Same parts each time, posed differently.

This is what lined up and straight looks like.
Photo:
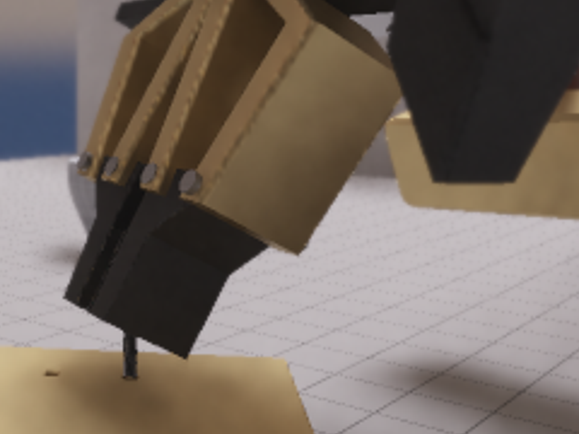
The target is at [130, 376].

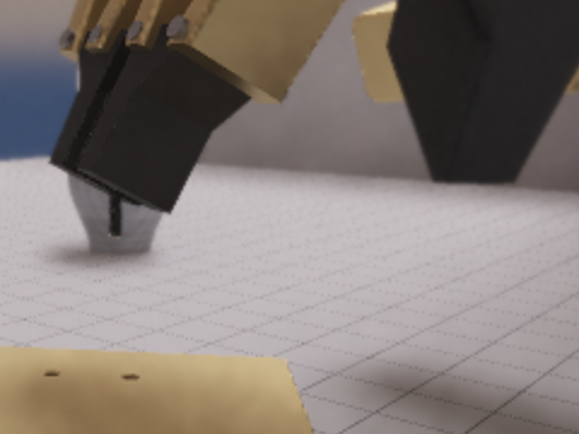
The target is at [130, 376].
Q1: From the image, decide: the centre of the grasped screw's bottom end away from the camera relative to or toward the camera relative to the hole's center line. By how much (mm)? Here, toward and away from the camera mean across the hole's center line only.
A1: 5.0 mm away

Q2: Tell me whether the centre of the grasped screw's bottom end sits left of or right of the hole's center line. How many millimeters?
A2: 2.9 mm left

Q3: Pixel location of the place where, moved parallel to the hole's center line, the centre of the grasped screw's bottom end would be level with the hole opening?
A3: [116, 368]

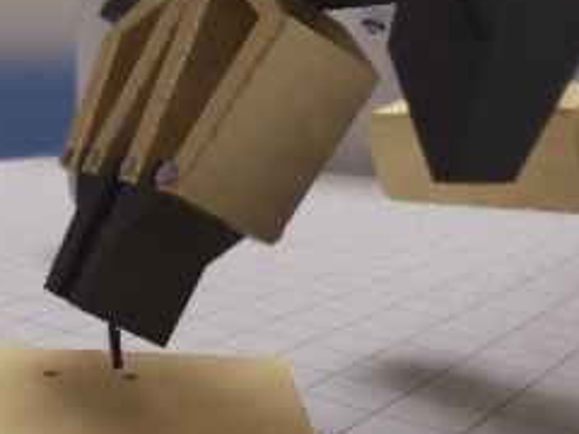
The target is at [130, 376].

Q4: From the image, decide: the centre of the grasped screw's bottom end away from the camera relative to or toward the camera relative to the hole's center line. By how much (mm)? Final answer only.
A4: 1.7 mm toward

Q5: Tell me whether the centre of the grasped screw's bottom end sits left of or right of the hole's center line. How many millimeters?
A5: 2.5 mm left

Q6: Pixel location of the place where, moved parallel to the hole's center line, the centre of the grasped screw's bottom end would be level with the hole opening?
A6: [118, 379]

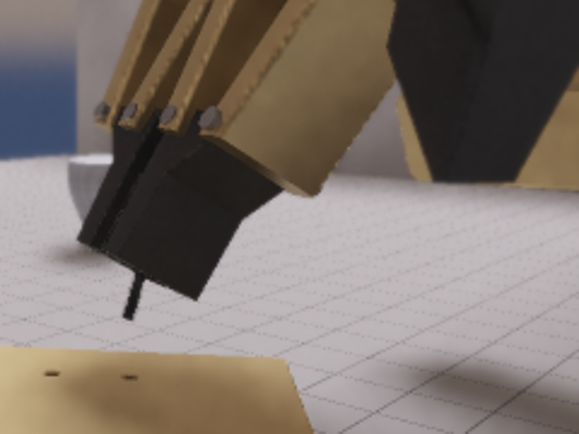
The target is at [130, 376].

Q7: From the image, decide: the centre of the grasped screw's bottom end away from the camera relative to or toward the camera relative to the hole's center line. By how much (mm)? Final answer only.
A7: 1.1 mm away

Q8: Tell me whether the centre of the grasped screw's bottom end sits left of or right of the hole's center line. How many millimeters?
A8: 0.5 mm left

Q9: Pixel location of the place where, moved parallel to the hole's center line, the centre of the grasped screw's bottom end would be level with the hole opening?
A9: [127, 375]

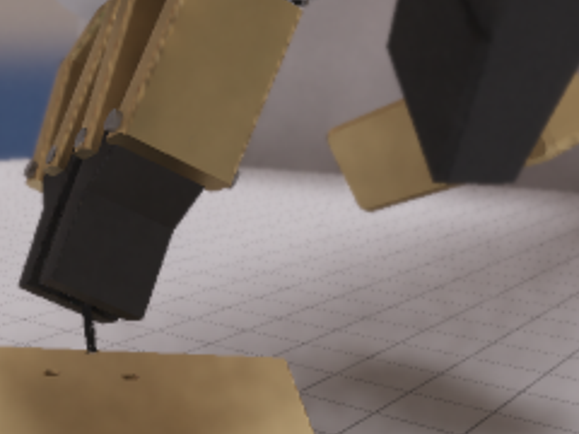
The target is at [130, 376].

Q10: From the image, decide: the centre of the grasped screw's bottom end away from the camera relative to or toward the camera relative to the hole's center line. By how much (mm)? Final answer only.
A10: 4.4 mm toward

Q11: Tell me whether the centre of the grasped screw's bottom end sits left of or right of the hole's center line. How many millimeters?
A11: 7.7 mm left

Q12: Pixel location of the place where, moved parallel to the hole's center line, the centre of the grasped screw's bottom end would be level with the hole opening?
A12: [92, 383]

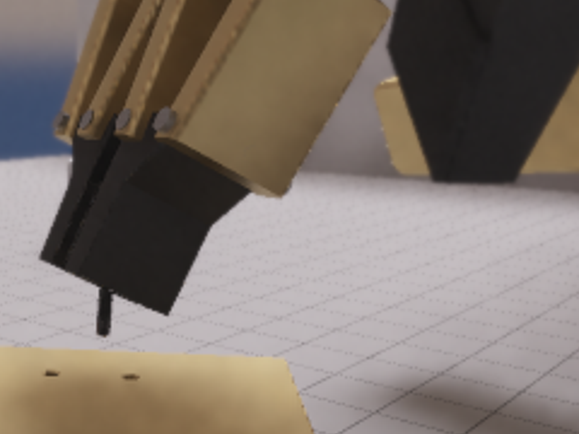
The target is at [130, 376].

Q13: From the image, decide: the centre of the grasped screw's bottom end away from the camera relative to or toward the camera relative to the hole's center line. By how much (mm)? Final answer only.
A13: 7.3 mm toward

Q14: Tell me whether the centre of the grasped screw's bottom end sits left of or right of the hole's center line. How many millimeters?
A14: 5.5 mm left

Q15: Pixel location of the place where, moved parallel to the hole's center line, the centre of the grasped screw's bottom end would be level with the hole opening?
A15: [103, 388]

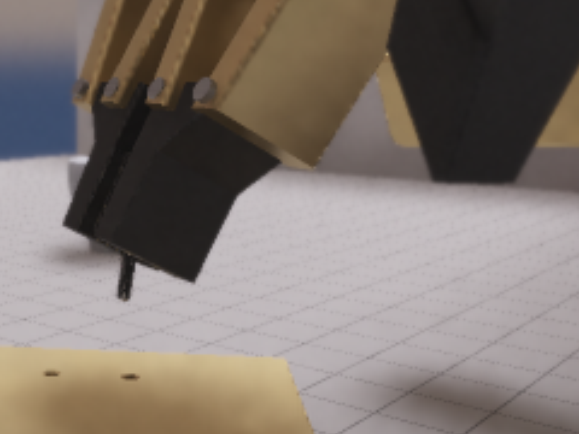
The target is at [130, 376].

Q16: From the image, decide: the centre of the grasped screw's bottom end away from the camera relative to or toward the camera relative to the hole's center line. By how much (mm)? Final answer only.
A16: 3.6 mm toward

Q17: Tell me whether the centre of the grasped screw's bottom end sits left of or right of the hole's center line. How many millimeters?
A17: 1.4 mm left

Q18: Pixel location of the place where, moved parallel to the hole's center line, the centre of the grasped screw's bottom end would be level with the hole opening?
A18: [123, 382]

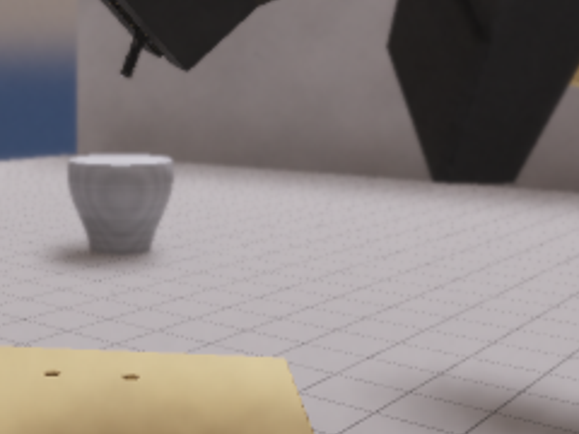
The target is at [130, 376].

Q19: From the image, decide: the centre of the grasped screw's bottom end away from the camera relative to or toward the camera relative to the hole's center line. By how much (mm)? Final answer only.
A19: 2.2 mm away

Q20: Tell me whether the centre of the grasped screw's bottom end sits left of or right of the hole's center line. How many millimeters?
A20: 0.8 mm left

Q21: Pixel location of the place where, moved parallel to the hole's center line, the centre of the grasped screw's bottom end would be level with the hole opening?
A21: [126, 373]
